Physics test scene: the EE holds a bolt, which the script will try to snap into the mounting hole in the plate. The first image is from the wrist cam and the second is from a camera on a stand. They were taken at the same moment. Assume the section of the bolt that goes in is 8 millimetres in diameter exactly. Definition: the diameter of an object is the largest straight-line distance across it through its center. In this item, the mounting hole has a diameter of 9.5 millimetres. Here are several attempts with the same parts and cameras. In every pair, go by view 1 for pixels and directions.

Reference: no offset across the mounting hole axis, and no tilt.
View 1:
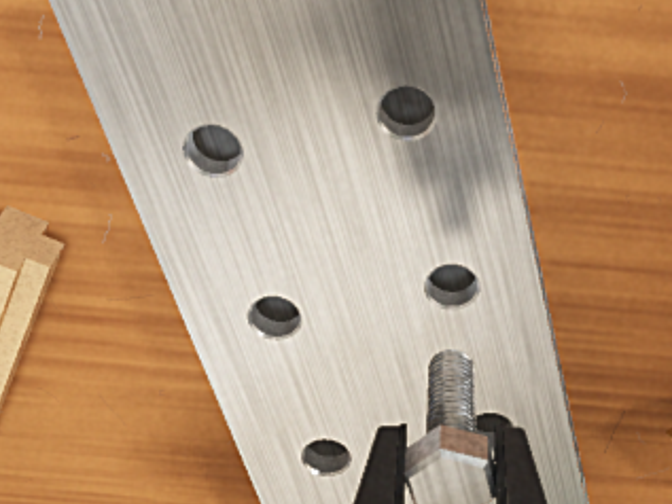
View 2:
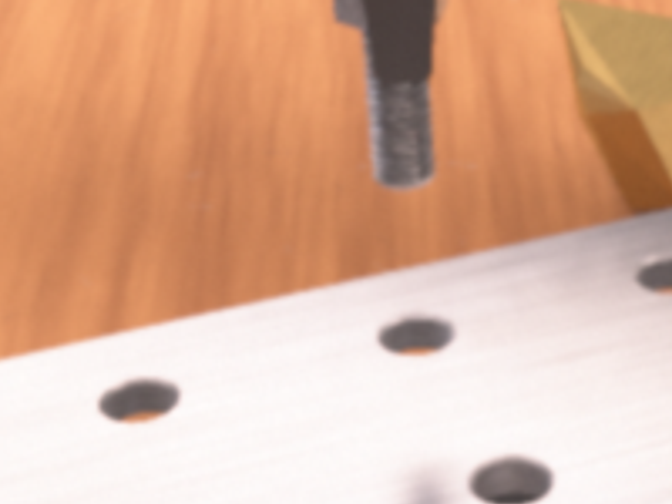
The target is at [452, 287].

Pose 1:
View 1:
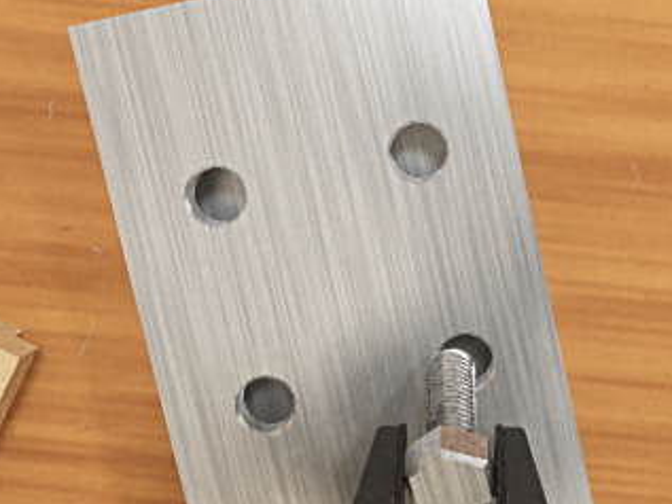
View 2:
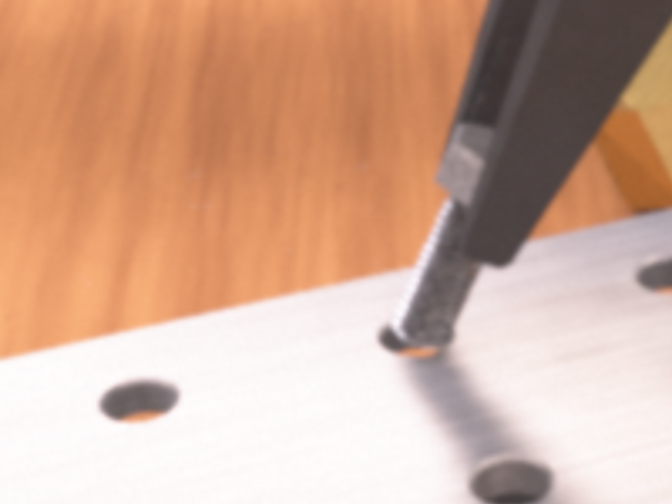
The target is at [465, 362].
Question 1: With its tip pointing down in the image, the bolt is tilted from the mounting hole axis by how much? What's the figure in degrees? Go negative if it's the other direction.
-24.7
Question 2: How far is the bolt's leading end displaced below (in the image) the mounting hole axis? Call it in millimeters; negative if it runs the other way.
0

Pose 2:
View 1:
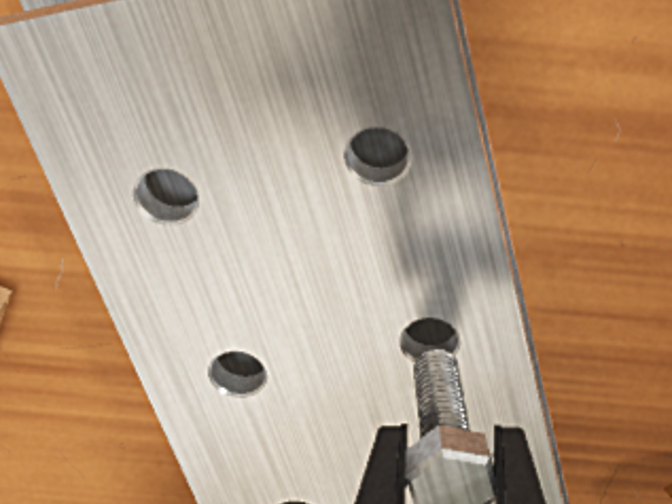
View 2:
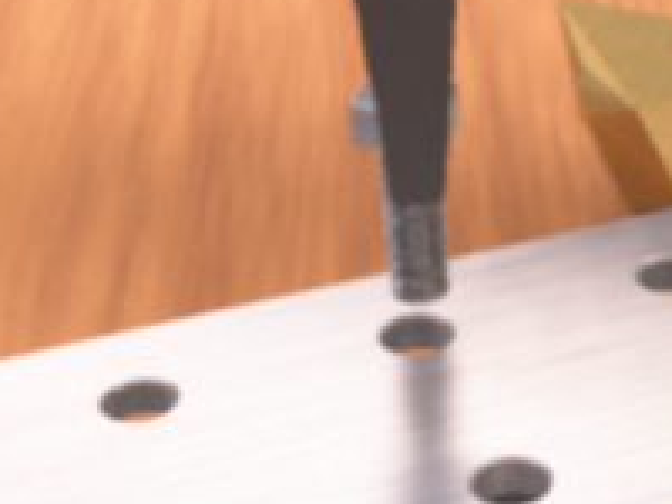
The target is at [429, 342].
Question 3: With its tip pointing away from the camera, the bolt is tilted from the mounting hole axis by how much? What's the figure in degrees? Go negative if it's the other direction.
0.4
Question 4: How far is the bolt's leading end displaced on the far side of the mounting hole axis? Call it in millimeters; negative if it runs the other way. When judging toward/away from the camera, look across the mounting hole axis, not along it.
1

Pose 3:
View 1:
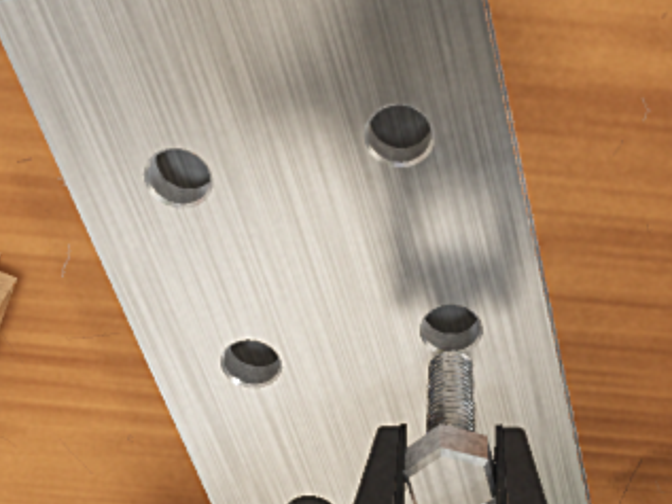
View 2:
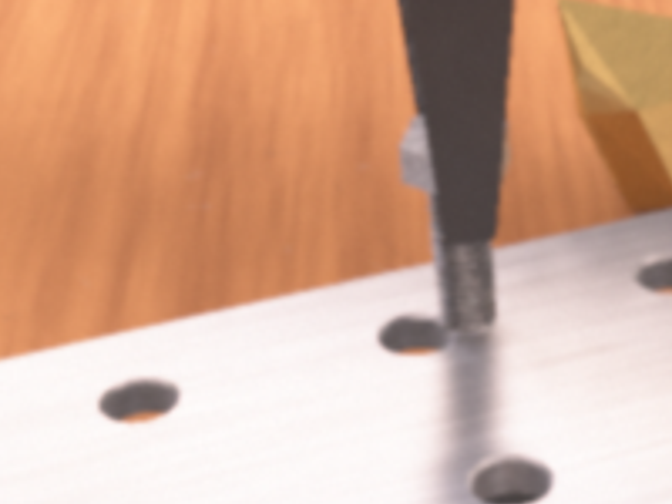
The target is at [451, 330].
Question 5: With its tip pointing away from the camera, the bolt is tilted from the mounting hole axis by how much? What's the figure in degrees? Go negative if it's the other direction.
0.8
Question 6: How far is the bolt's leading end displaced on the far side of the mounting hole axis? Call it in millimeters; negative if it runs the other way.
7

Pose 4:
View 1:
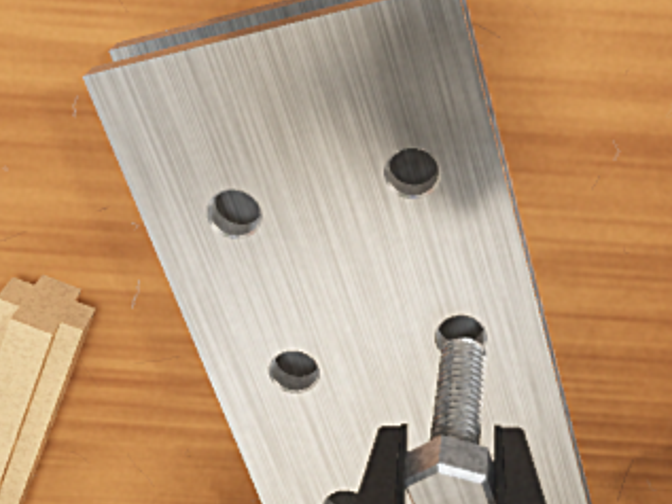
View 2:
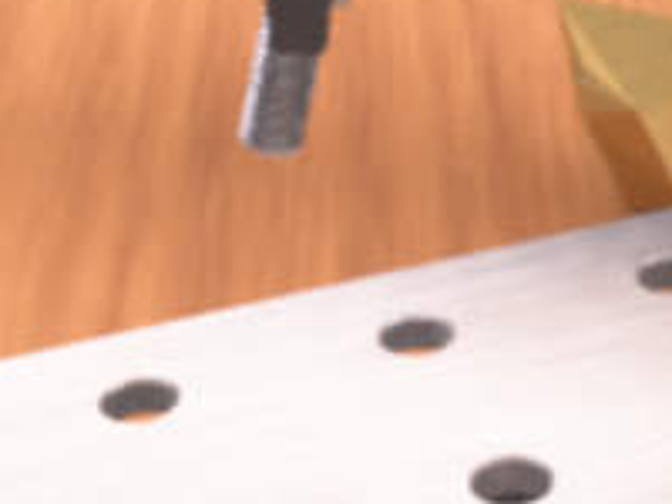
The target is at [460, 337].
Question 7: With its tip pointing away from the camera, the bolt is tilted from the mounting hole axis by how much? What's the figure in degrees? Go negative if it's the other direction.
-15.2
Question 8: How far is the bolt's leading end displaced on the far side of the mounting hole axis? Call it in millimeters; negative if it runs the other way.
-16
